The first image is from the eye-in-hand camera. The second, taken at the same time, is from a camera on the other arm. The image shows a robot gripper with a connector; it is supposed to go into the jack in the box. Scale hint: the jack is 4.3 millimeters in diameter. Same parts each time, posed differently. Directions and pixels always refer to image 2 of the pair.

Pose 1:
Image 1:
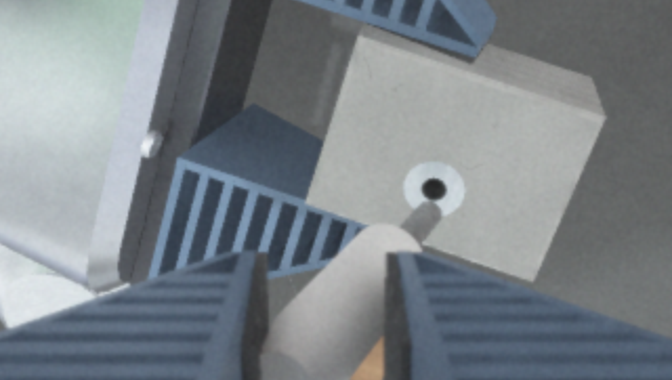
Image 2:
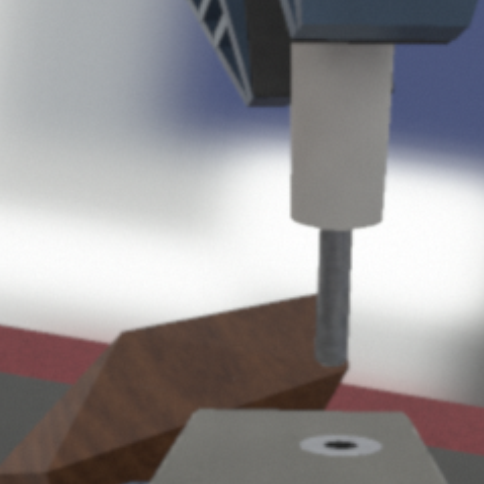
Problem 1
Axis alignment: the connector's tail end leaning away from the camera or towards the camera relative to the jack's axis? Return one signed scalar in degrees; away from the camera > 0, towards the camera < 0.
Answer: -16

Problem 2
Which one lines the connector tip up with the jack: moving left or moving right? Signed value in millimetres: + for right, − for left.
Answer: 1.3
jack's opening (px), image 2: (340, 445)
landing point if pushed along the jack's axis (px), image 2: (329, 446)
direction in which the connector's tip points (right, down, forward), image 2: [-0.01, 0.93, 0.38]

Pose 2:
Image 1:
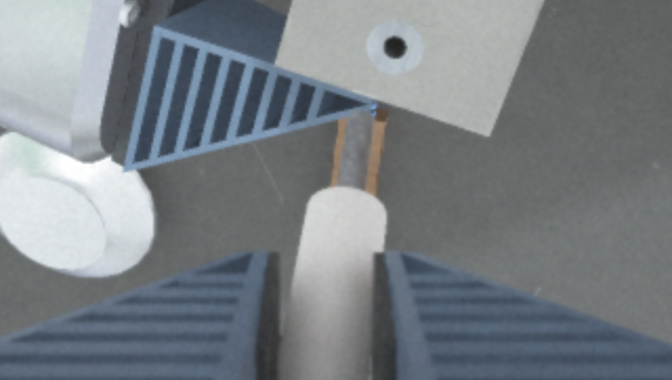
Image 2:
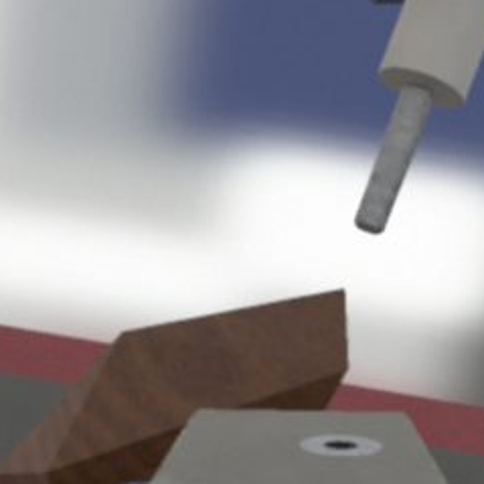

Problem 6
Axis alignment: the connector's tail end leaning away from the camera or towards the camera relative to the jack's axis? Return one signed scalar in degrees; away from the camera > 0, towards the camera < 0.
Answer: 8

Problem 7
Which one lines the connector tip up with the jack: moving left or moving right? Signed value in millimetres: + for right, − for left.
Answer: -2.6
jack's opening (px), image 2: (340, 445)
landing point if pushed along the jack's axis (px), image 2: (361, 449)
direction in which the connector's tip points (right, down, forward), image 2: [-0.35, 0.94, -0.01]

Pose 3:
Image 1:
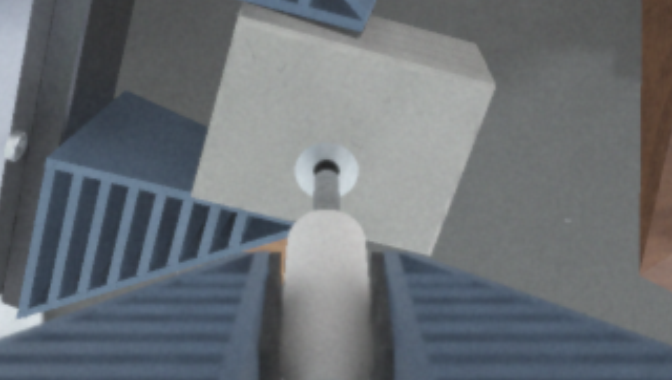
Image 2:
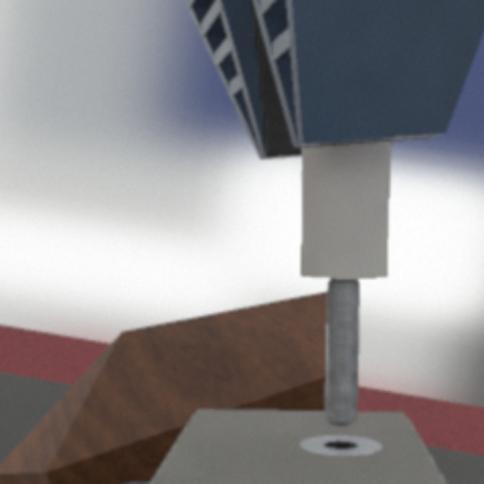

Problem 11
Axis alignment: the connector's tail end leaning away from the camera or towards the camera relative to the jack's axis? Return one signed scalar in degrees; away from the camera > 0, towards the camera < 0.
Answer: 0

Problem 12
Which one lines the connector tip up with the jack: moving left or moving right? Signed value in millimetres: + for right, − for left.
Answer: 0.0
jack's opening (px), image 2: (340, 445)
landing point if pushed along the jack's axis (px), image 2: (340, 445)
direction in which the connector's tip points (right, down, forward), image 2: [-0.01, 0.99, 0.11]

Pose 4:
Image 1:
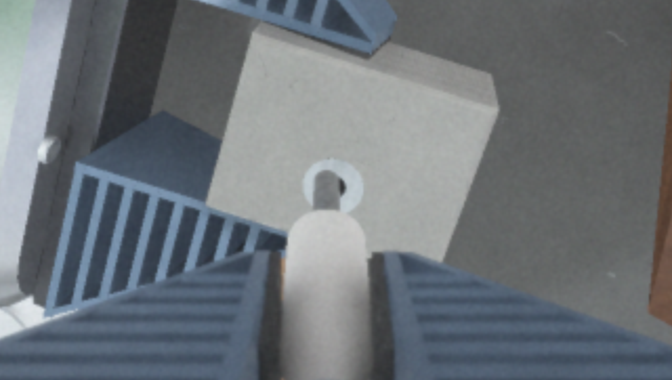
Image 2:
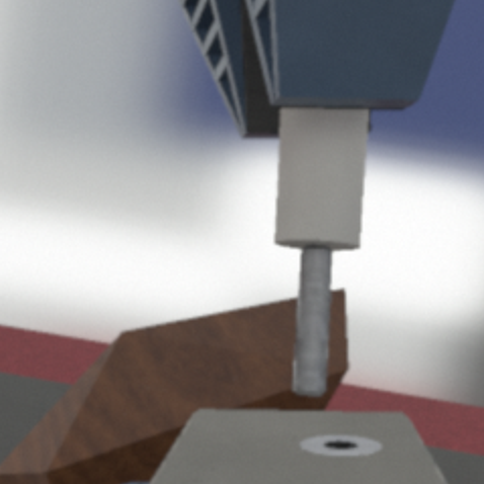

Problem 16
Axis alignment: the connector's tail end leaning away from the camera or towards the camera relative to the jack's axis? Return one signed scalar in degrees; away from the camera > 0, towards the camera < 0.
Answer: 8

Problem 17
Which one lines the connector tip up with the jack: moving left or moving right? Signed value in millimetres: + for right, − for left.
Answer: 4.0
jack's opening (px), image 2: (340, 445)
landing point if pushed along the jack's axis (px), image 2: (308, 448)
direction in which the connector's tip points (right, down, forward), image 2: [-0.06, 1.00, -0.03]

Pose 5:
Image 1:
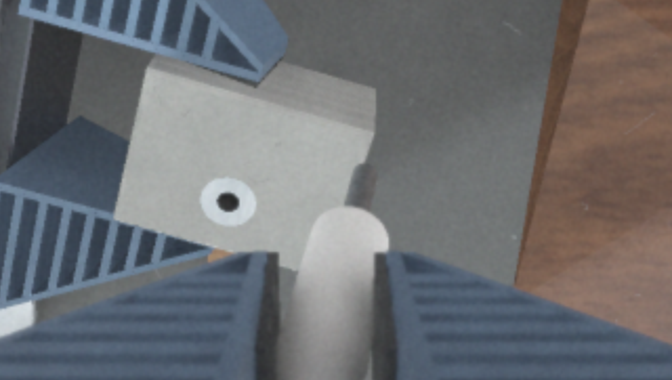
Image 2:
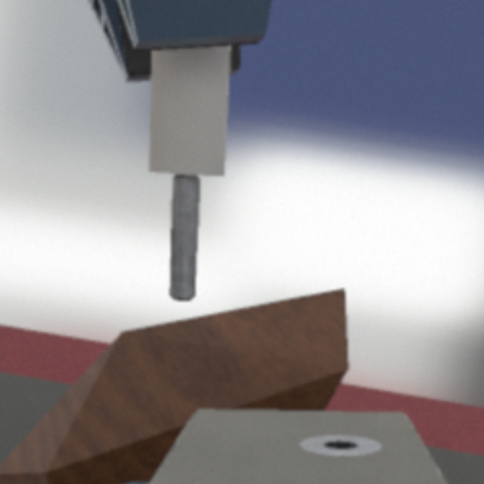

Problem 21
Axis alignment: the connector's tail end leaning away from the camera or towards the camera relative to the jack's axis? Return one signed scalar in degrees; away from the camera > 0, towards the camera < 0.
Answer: -5

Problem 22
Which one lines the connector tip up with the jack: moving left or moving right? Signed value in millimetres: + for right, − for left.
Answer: 21.3
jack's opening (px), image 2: (340, 445)
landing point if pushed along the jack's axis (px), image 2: (182, 409)
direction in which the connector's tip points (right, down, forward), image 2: [-0.06, 0.98, 0.19]

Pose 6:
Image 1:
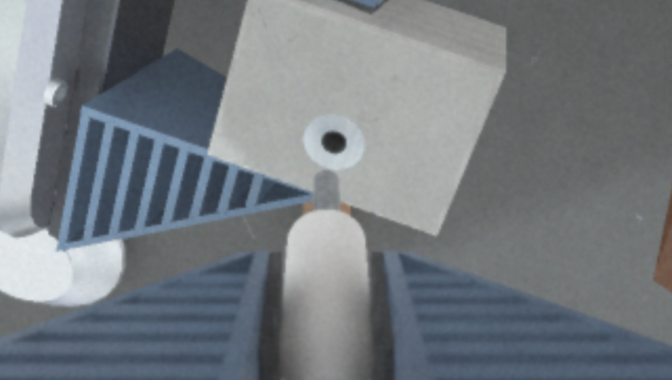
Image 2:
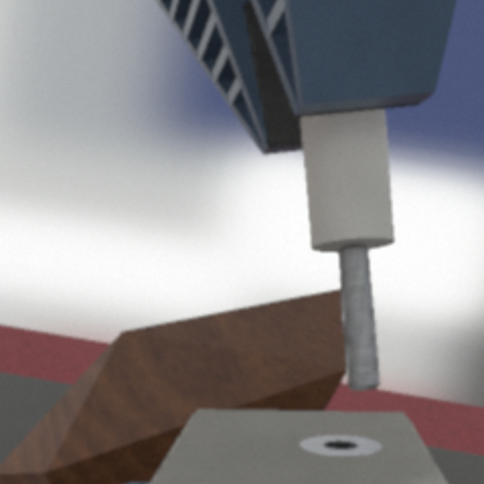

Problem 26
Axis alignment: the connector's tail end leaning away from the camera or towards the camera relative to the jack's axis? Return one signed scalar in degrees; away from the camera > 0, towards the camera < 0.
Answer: 10

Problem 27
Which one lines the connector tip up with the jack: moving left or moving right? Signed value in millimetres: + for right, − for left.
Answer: -2.8
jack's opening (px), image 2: (340, 445)
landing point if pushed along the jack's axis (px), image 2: (363, 444)
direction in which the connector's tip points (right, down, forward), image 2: [0.07, 0.99, -0.07]
